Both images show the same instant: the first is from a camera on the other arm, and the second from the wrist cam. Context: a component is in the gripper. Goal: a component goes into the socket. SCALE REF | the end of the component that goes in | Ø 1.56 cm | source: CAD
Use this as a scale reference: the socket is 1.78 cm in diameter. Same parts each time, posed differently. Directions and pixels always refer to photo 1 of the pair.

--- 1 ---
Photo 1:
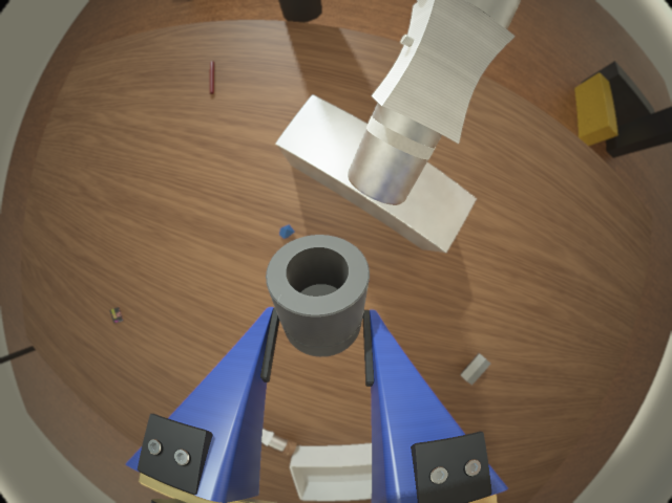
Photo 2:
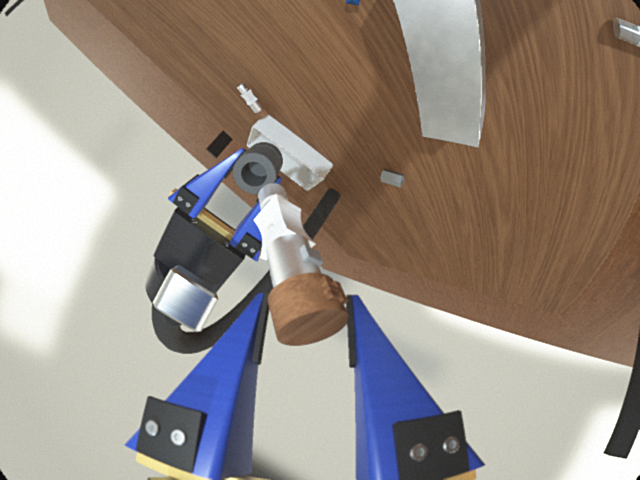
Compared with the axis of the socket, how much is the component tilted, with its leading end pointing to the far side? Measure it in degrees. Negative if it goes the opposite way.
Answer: -7
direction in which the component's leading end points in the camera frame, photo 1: [-0.34, 0.71, 0.62]

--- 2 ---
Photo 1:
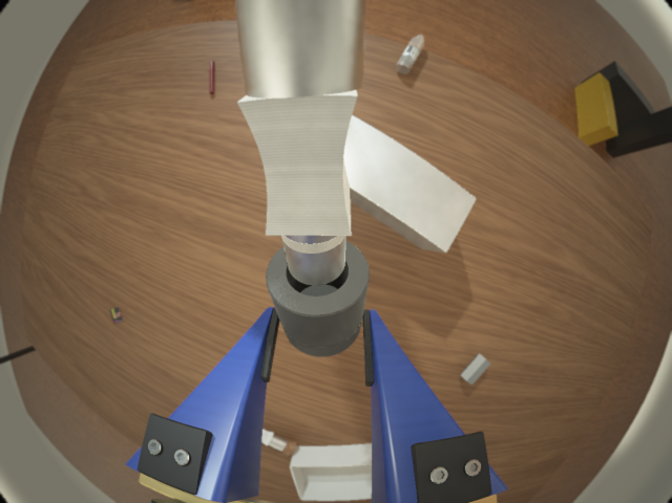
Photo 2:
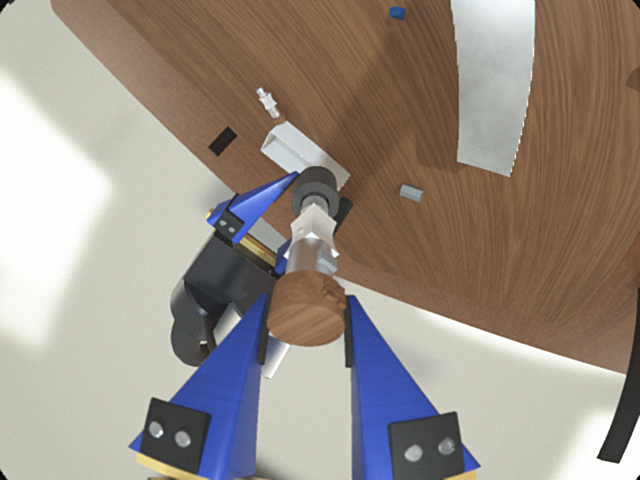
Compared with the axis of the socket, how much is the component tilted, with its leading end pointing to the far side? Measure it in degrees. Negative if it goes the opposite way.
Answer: 0
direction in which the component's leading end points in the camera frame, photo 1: [0.00, 0.68, 0.74]

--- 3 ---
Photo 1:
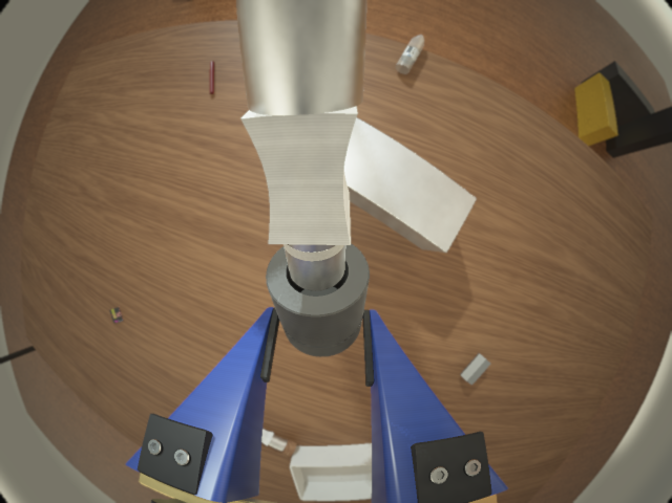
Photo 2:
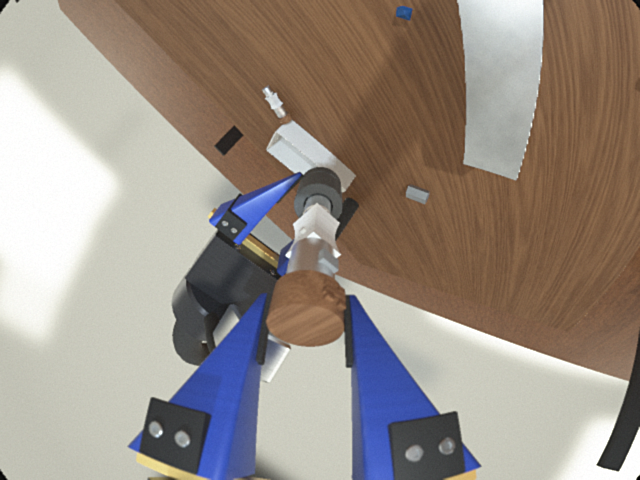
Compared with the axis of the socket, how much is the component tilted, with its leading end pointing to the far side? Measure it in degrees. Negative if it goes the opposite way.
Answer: 0
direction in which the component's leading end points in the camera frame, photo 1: [-0.01, 0.67, 0.74]
